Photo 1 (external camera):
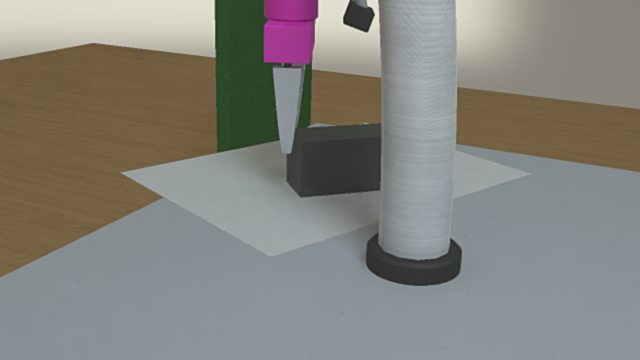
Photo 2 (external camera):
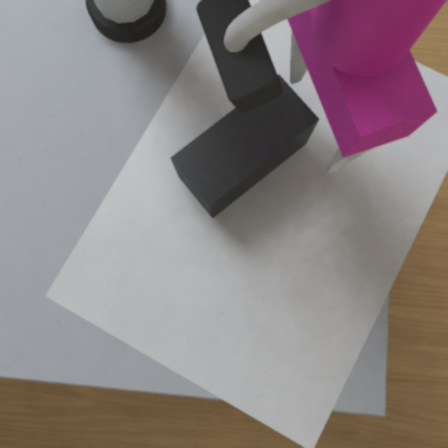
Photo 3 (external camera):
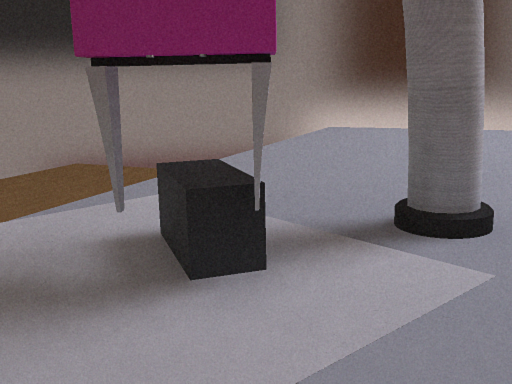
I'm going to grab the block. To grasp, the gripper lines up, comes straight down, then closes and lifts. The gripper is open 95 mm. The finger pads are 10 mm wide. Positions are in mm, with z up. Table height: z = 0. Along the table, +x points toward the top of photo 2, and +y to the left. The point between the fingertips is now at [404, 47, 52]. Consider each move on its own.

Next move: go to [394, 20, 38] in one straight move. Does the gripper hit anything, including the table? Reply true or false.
false

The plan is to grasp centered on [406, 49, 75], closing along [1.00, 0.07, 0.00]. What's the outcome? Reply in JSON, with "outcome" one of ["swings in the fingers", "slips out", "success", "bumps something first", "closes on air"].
{"outcome": "closes on air"}

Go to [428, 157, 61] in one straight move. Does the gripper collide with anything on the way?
Yes
